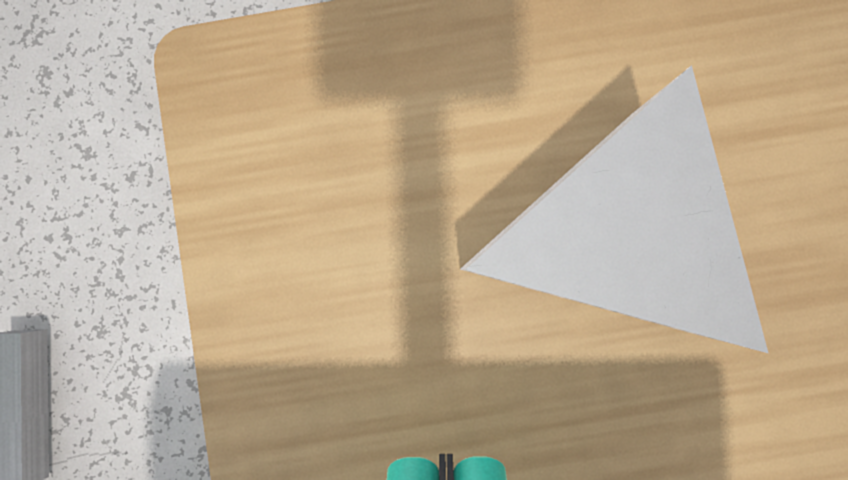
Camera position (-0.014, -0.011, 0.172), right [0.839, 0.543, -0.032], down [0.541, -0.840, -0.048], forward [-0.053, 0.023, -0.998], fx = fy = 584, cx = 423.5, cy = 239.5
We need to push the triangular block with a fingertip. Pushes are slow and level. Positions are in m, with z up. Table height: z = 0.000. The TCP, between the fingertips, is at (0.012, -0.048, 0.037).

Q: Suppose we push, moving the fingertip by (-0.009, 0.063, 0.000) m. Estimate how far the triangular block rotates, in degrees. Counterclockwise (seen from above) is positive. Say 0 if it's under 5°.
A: -25

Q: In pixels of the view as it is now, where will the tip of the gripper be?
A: (561, 211)

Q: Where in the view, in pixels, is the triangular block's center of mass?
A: (613, 233)

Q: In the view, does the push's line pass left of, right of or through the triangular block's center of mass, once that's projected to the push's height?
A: Left of it

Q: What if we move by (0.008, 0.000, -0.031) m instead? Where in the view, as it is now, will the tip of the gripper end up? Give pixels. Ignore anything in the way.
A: (469, 445)

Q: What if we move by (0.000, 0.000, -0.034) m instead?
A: (445, 427)

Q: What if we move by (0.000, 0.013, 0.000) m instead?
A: (476, 419)
